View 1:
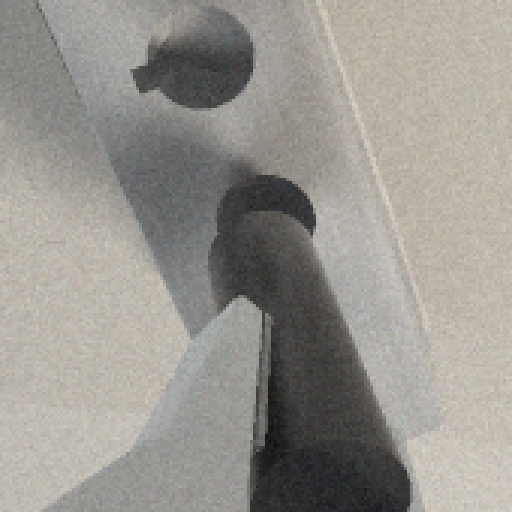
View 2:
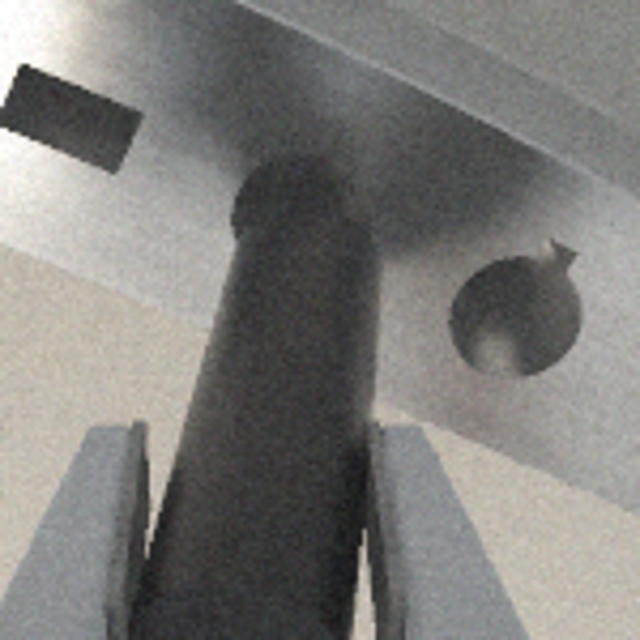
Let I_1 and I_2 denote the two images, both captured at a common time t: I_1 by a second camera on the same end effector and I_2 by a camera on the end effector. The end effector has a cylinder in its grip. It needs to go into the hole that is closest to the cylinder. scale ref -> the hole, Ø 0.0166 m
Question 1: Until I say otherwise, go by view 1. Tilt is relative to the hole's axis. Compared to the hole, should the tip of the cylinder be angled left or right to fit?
Right.
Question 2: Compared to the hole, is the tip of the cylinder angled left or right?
Left.
